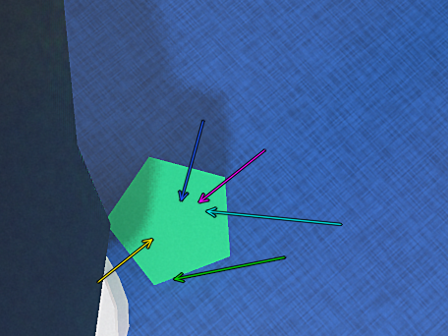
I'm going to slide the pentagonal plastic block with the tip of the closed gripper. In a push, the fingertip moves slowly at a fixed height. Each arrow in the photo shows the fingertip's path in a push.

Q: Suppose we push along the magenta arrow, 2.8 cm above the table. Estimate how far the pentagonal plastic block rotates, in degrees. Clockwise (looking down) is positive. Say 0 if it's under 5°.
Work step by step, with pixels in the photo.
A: The push goes from (264, 150) to (199, 201).
In the photo, it goes mostly left.
The center of mass is at (172, 226).
The push's line passes through the center of mass.
Pushing left, through the center of mass, slides it with almost no turn.
Answer: 0
